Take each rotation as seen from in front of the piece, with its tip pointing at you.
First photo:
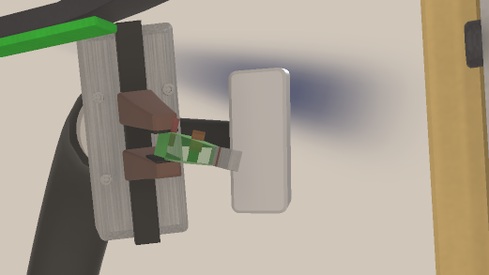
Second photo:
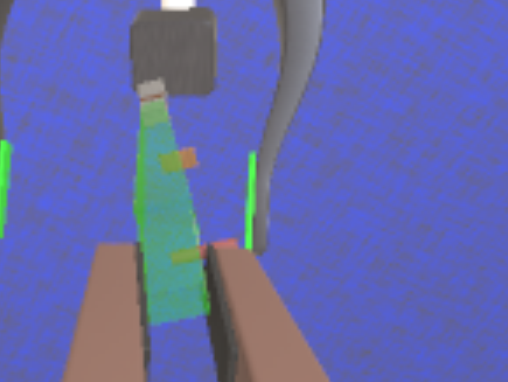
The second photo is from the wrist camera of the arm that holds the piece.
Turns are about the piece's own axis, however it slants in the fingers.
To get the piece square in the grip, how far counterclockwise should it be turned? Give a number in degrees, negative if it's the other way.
18

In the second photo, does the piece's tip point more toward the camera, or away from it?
Away

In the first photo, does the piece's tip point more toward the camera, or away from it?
Toward
